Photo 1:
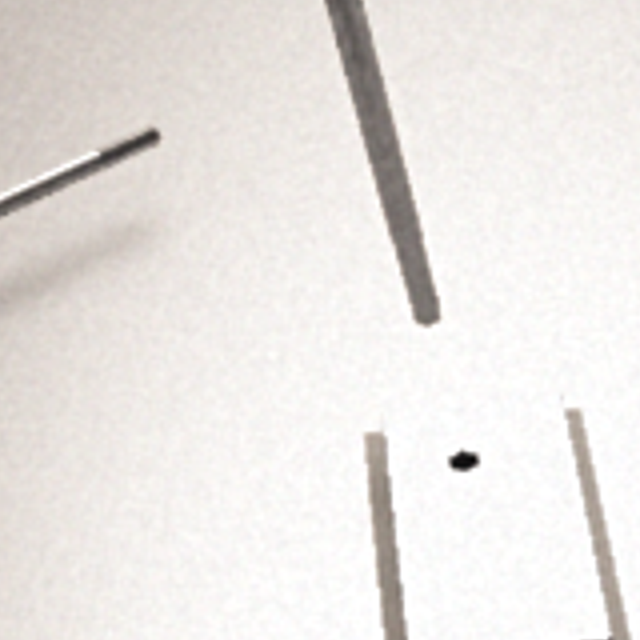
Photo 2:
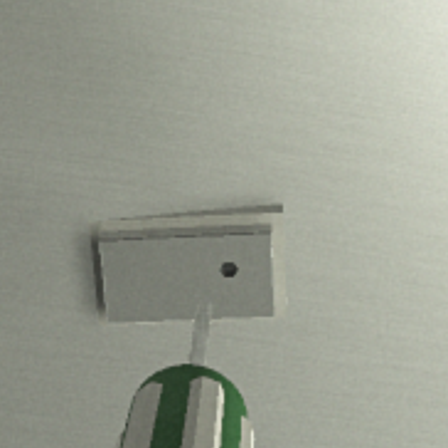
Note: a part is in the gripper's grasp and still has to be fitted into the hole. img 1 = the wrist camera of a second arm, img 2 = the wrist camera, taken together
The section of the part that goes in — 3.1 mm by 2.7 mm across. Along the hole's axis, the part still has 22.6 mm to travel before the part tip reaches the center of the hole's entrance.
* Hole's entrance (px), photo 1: [464, 461]
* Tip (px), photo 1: [429, 319]
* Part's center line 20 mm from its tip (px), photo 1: [383, 148]
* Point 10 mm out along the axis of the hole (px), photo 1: [457, 388]
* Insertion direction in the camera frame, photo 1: [0.04, 0.72, 0.70]
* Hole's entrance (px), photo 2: [228, 269]
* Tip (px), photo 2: [205, 305]
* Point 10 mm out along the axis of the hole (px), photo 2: [228, 288]
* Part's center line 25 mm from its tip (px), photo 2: [199, 347]
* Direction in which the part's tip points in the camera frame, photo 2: [0.02, -0.36, 0.93]
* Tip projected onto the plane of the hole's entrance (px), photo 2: [208, 261]
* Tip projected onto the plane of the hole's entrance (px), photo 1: [447, 491]
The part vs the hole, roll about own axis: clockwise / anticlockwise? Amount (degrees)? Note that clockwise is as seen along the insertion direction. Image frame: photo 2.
Unclear from this view: probably between 10° clockwise and 29° anticlockwise. A closer look or another angle would help.
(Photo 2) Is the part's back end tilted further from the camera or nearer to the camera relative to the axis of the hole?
Nearer
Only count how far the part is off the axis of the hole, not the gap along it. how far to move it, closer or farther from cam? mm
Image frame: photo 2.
farther, 1.7 mm
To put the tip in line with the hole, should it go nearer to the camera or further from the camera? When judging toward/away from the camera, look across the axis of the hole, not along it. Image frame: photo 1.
Further
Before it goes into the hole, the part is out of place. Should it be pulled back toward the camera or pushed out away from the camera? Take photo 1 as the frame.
Pushed out
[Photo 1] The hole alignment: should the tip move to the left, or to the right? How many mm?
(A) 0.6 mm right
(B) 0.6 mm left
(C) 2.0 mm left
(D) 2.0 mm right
D
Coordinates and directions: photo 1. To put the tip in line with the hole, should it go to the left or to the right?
Right
